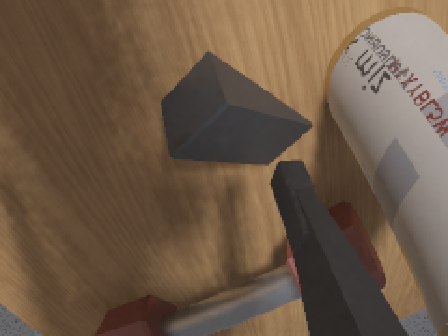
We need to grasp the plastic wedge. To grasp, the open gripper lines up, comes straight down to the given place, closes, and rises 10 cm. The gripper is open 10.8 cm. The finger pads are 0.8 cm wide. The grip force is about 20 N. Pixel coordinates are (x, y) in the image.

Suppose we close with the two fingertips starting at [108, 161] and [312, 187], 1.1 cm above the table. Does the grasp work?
No.
